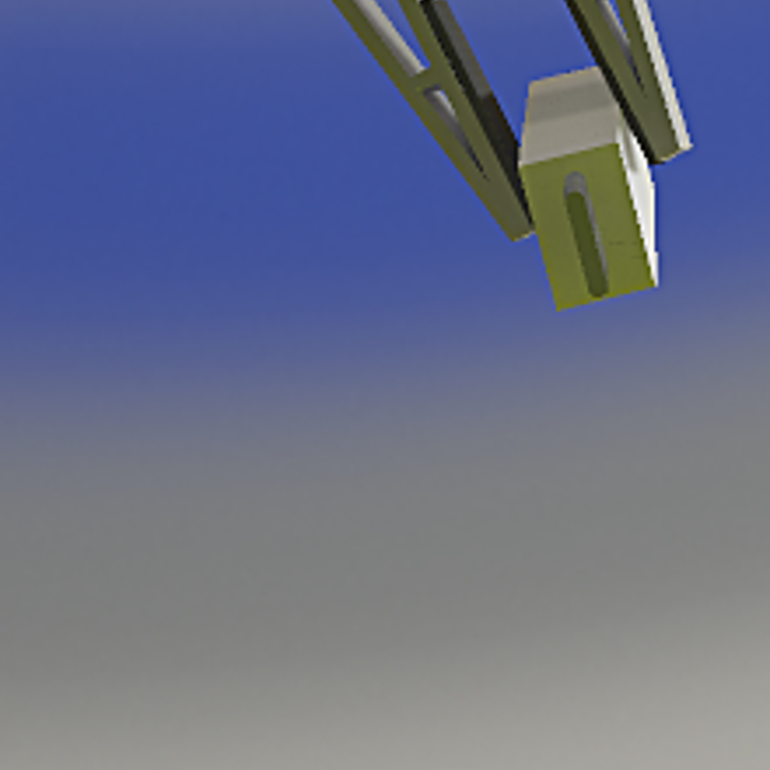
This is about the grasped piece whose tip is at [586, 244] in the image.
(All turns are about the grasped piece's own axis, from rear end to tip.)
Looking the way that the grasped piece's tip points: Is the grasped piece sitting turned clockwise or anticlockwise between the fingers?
anticlockwise
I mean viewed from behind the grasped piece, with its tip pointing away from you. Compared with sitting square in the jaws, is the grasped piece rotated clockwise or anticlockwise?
anticlockwise
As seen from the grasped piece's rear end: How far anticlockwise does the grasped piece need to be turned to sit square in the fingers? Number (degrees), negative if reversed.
-15
